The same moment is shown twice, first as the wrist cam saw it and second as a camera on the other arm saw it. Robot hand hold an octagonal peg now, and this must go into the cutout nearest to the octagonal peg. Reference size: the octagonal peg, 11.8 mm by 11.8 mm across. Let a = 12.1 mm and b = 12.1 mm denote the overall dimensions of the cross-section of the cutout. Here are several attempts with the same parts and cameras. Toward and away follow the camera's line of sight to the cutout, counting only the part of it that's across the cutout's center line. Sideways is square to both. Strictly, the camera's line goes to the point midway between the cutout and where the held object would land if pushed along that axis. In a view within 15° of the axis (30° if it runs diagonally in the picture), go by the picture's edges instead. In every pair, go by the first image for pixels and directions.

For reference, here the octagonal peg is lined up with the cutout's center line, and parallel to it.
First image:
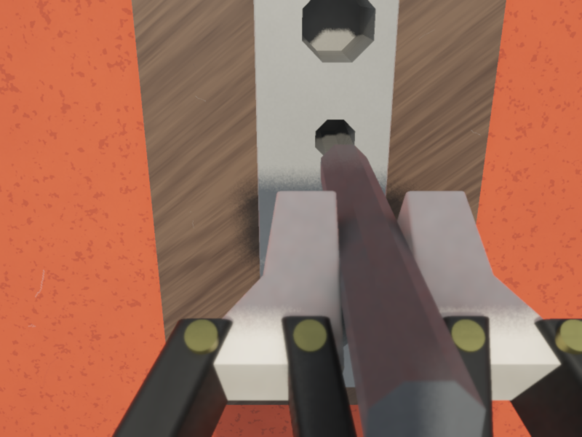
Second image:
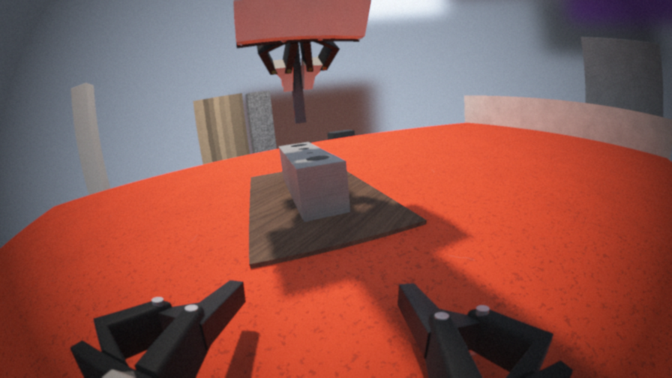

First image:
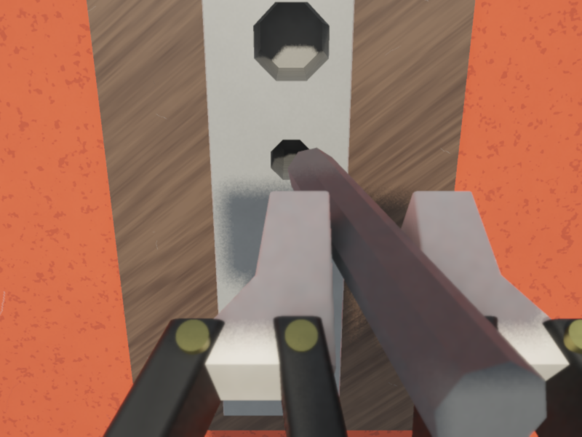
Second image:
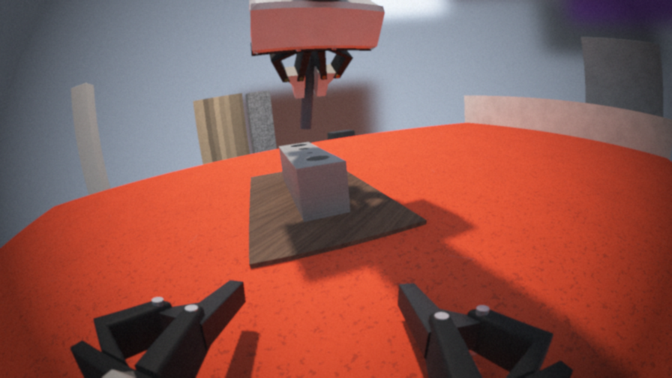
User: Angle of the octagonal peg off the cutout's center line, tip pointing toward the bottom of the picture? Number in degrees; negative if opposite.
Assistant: 0
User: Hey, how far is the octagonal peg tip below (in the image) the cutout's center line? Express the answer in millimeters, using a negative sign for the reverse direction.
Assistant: -2.6
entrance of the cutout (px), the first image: [291, 159]

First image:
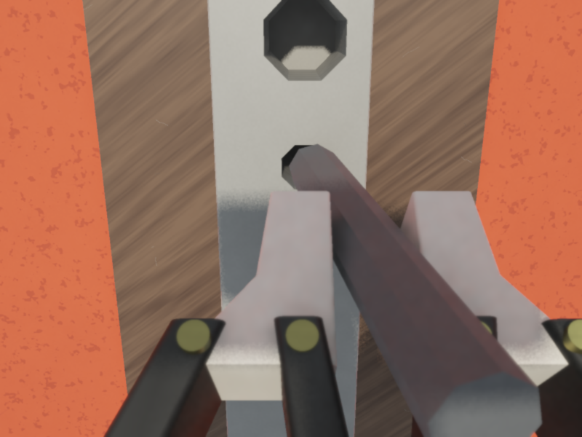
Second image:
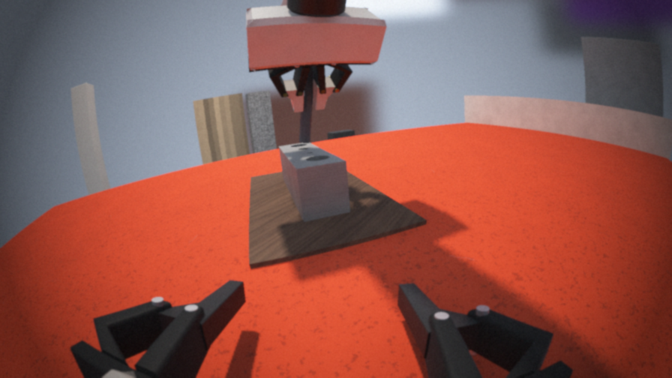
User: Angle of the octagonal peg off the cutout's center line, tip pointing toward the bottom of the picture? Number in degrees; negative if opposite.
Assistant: -3
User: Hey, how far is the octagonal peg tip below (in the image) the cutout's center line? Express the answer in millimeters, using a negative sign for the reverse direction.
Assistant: -1.5
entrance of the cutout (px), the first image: [304, 167]

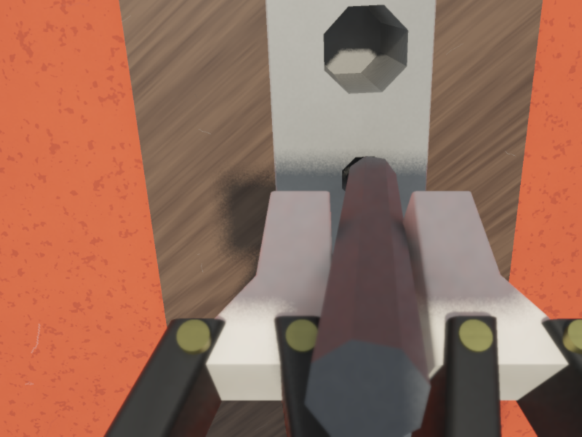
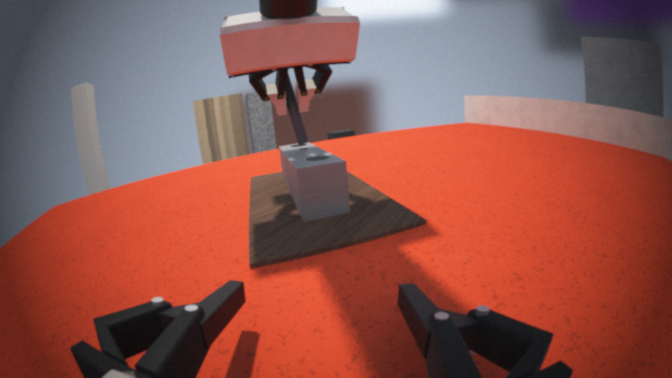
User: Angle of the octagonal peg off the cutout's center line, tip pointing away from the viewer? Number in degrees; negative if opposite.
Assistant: 9
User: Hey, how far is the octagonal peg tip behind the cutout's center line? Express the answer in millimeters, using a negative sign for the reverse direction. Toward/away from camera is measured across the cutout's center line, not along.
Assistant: -1.0
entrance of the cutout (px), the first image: [364, 178]

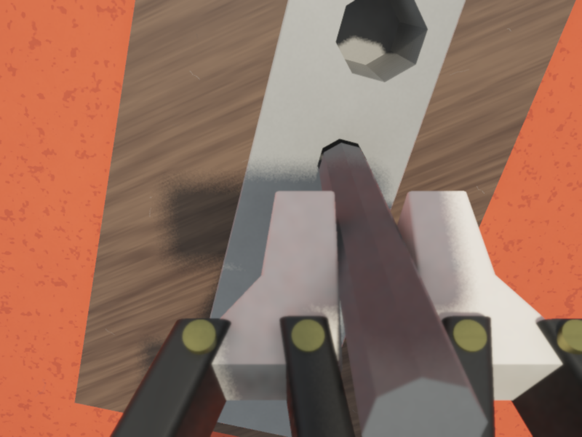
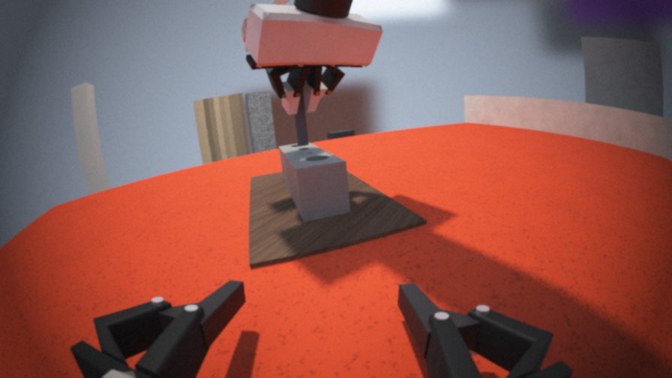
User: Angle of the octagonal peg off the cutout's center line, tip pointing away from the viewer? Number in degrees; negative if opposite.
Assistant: 0
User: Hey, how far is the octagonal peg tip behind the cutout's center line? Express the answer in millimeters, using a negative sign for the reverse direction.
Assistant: -0.1
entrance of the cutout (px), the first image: [341, 162]
